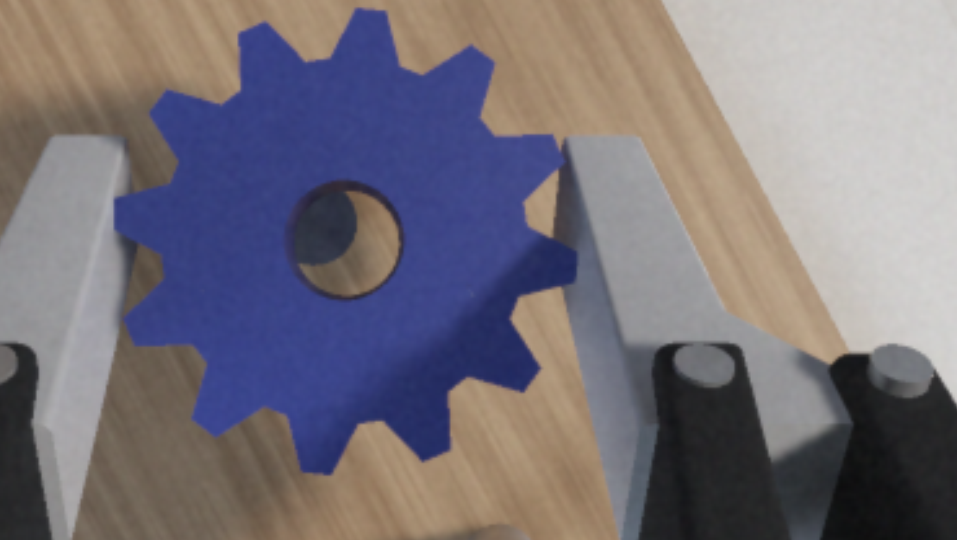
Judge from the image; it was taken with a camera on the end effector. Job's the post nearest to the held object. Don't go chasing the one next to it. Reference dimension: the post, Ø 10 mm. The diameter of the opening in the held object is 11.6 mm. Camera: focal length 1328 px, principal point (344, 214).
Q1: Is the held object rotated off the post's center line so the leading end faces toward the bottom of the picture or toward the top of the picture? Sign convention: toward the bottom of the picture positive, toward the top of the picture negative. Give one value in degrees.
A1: 2
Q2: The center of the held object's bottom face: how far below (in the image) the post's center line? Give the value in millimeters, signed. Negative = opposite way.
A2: 2
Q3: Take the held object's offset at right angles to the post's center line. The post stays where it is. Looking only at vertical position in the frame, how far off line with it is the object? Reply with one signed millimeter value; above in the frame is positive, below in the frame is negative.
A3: -2 mm
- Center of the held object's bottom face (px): (346, 243)
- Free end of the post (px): (313, 222)
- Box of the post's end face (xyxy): [270, 179, 357, 265]
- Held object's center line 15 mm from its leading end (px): (344, 240)
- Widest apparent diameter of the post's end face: 87 px
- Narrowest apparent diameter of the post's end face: 86 px
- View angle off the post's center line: 2°
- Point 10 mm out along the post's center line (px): (311, 221)
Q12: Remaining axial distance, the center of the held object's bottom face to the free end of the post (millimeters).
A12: Hard to tell when looking along the axis: about 0 to 13 mm. A side view would help.
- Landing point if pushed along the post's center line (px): (346, 242)
